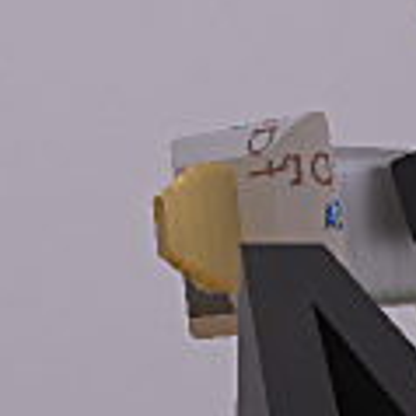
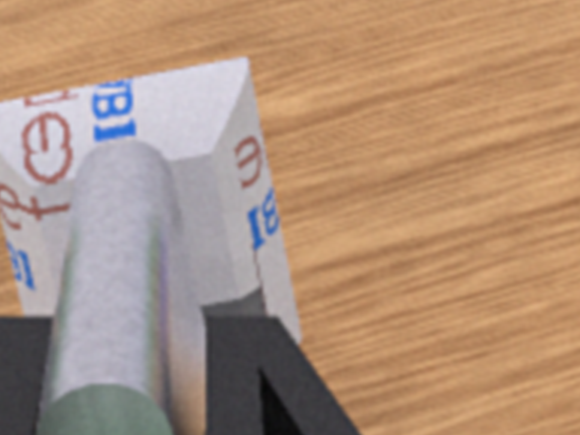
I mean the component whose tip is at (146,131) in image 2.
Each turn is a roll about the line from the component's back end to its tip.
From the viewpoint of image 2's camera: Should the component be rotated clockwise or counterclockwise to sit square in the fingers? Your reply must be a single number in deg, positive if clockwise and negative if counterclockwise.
+10.6

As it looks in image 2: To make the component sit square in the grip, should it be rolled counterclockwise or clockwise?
clockwise

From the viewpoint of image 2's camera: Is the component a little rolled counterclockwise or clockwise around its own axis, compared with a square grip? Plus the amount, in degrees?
counterclockwise, 10.6°

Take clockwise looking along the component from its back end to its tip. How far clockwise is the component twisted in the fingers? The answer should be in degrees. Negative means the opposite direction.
-10.6
